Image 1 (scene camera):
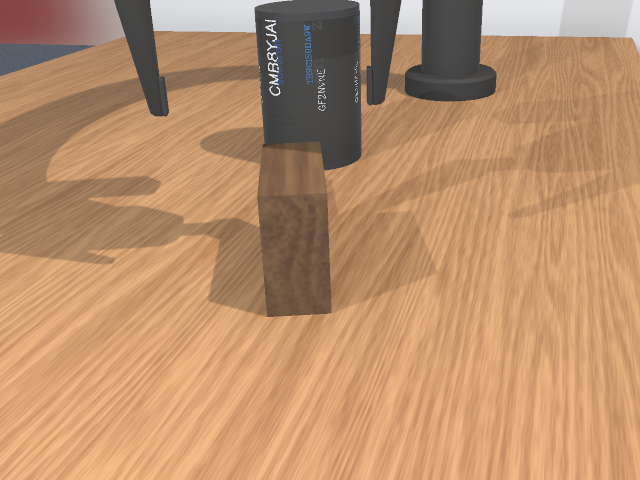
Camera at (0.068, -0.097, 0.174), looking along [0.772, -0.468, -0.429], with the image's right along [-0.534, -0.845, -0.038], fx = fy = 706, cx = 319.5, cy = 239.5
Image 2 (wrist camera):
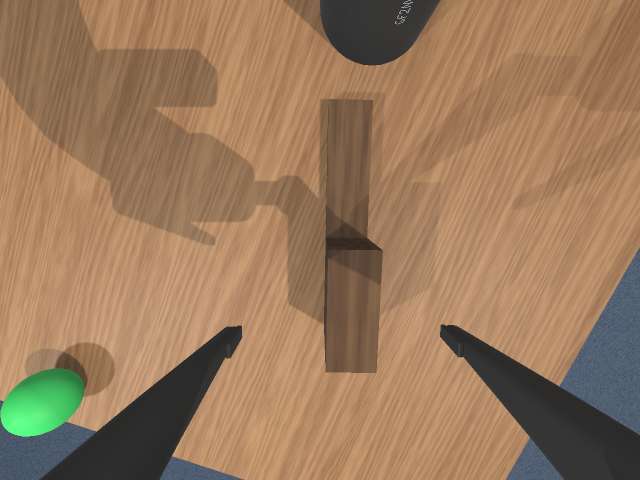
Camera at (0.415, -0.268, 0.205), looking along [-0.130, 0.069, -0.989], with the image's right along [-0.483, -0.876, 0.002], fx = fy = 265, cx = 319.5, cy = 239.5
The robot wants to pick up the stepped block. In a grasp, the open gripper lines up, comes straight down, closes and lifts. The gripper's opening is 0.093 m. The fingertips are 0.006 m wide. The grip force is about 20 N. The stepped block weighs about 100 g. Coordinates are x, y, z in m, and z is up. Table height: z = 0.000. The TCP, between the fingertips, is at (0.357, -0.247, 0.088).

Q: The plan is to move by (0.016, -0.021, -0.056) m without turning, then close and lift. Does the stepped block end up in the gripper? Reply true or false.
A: true
